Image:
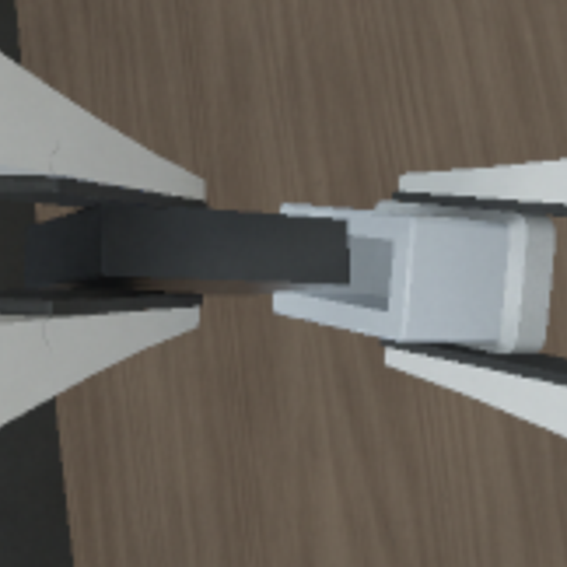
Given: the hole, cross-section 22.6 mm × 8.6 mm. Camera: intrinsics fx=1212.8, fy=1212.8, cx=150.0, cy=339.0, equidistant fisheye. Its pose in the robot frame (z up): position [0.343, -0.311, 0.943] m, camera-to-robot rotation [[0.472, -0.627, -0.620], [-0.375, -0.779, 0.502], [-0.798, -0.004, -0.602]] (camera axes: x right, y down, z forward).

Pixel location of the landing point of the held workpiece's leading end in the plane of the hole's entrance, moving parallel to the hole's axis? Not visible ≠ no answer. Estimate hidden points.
[361, 263]
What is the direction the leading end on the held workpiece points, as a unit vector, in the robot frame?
[0.13, -0.11, -0.99]
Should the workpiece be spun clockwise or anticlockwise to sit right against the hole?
clockwise
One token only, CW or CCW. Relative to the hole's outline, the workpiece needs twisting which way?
CW
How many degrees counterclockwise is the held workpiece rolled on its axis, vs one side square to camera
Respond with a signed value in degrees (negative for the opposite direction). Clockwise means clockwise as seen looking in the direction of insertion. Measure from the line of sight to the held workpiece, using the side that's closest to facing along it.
6
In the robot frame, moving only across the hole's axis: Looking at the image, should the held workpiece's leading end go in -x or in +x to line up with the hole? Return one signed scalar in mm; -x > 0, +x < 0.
4.2
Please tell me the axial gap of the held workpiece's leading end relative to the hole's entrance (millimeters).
9.6
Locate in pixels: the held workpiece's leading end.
[297, 260]
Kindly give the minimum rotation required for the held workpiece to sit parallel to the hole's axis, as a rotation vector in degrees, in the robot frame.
[0, 0, 0]
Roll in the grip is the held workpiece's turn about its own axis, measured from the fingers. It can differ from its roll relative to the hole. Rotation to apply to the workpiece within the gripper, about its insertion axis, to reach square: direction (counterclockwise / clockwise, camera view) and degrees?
clockwise, 7°
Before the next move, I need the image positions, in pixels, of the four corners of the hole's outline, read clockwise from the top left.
[289, 227], [394, 240], [388, 312], [284, 291]
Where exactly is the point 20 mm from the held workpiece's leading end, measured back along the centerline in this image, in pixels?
[146, 252]
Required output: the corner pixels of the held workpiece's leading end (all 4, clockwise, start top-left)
[249, 238], [350, 219], [351, 285], [249, 296]
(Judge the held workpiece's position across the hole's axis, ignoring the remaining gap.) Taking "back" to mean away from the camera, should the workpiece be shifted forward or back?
back
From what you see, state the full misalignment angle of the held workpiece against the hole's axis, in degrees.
0
